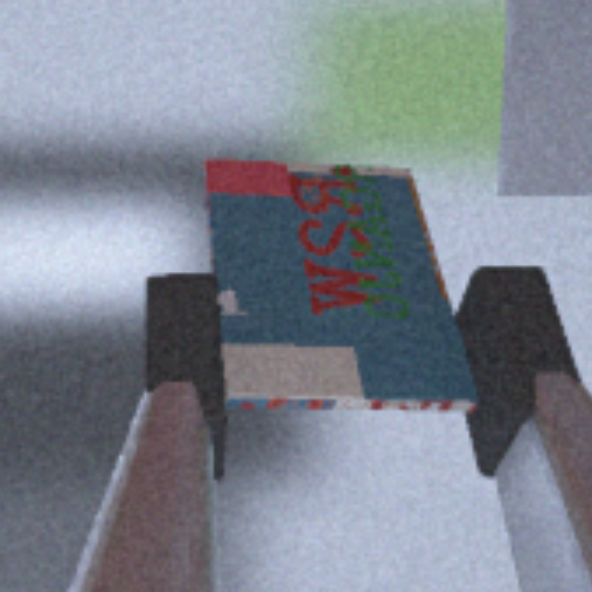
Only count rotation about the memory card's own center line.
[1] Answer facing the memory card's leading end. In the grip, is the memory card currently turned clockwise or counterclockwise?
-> counterclockwise
